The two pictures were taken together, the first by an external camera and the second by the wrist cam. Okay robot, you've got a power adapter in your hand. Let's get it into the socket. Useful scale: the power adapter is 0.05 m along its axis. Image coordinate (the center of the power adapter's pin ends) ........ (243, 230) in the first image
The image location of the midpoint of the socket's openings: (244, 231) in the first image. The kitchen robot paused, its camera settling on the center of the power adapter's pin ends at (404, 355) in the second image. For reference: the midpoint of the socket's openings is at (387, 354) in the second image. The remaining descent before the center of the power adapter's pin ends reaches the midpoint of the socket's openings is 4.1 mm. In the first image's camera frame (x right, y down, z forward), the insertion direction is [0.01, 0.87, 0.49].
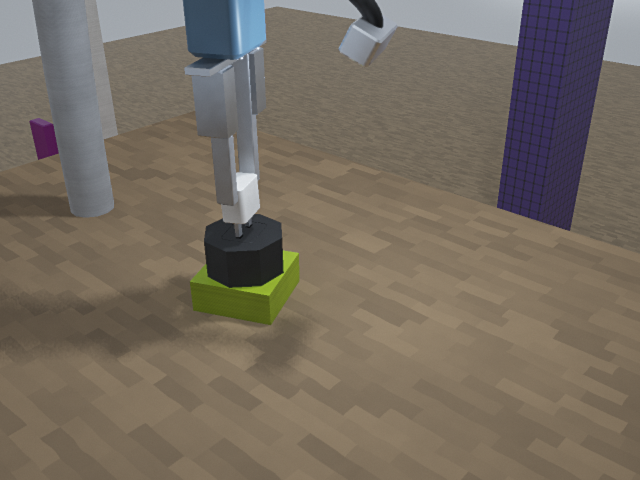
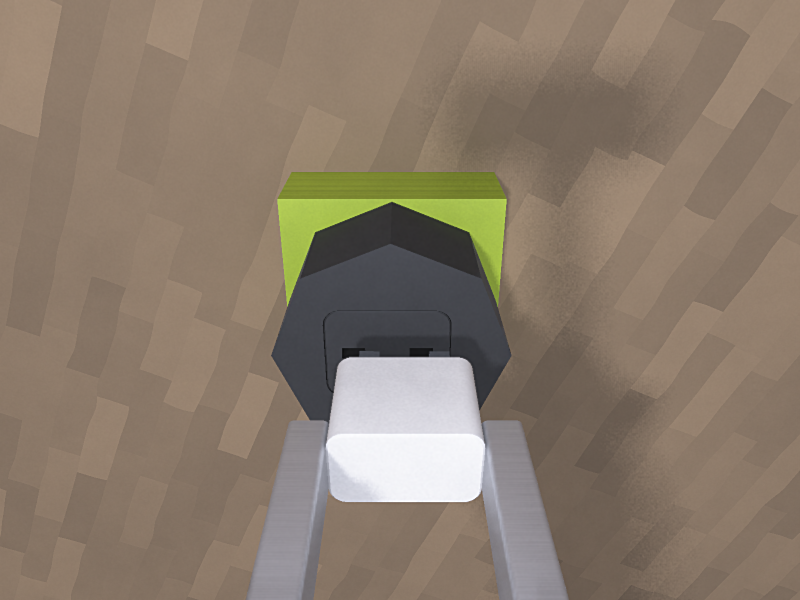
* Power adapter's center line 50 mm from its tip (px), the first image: (238, 181)
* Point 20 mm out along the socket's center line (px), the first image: (242, 212)
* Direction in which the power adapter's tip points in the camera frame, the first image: [0.05, 0.88, 0.47]
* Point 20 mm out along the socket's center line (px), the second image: (386, 391)
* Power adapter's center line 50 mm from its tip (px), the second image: (405, 470)
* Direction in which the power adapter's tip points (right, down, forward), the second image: [0.00, -0.50, 0.87]
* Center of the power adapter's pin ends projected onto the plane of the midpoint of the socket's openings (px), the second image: (404, 348)
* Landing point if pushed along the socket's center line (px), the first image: (244, 234)

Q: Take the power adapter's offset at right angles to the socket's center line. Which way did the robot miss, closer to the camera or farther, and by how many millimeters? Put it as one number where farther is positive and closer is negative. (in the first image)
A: -6 mm

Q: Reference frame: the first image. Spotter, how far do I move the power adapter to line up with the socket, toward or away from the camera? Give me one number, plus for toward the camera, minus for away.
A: -6 mm

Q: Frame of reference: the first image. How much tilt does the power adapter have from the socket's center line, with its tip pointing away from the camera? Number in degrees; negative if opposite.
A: -1

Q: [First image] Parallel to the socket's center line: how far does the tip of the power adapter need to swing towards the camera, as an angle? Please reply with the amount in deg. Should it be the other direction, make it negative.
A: -1

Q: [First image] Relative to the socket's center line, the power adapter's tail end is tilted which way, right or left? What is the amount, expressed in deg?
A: Left, 2°

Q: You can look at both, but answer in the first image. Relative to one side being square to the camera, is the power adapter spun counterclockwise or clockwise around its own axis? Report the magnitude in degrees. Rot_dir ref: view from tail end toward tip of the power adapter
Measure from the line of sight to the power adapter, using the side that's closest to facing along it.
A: Clockwise, 27°

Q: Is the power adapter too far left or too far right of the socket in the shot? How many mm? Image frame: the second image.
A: Right, 5 mm

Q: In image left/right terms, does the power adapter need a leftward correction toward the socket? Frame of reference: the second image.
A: Yes
